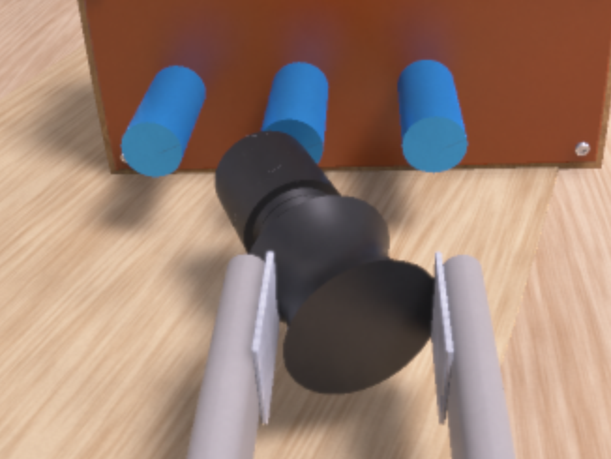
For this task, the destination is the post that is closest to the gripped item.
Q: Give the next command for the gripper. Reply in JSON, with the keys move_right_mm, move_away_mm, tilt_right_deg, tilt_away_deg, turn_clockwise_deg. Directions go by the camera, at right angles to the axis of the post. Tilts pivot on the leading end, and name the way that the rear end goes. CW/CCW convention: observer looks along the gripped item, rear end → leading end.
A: {"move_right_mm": 5.4, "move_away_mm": -1.7, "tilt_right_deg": -24, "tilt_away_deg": 6, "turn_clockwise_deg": 0}
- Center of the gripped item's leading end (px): [262, 174]
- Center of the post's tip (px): [290, 147]
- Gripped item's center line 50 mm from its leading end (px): [350, 309]
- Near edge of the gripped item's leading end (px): [268, 130]
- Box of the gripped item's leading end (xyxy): [214, 130, 308, 216]
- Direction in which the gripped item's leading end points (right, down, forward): [-0.41, -0.44, 0.80]
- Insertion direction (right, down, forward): [0.01, -0.49, 0.87]
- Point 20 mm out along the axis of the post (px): [283, 194]
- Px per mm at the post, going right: 4.2
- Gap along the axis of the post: 0.0113 m
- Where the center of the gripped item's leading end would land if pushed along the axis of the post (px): [267, 149]
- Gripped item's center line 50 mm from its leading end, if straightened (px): [231, 326]
